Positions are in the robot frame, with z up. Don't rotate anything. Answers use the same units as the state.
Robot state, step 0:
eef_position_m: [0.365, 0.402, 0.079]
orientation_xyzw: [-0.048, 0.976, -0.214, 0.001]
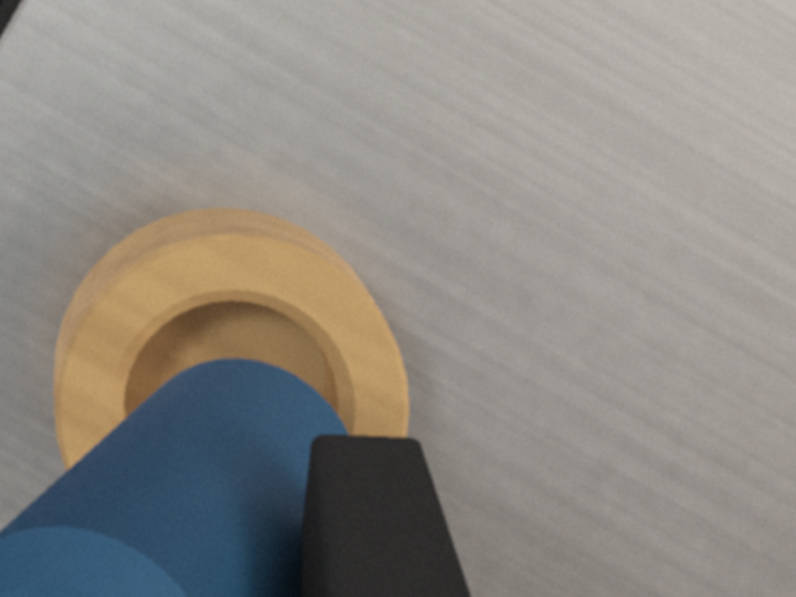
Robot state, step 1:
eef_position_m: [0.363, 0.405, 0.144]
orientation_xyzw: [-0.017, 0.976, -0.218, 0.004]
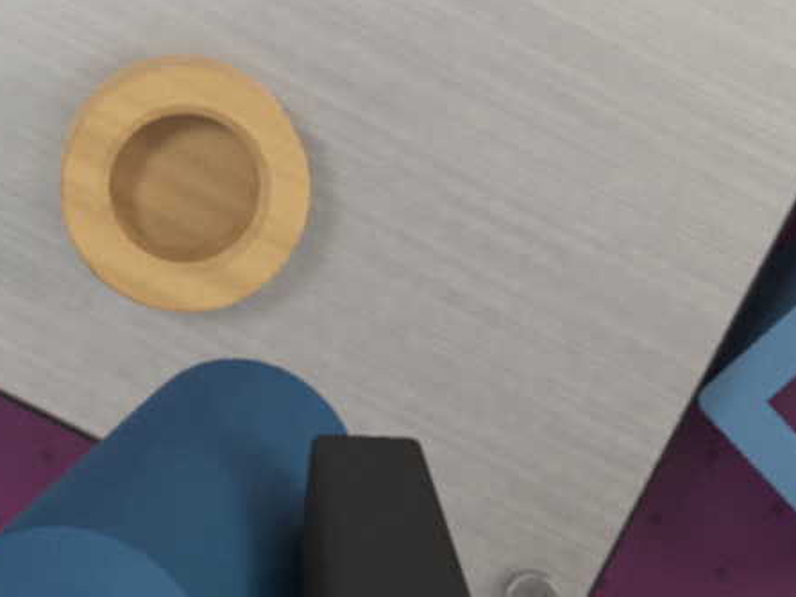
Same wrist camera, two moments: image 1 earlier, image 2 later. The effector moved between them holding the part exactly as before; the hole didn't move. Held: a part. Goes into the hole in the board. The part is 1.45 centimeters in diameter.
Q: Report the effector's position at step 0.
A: [0.365, 0.402, 0.079]
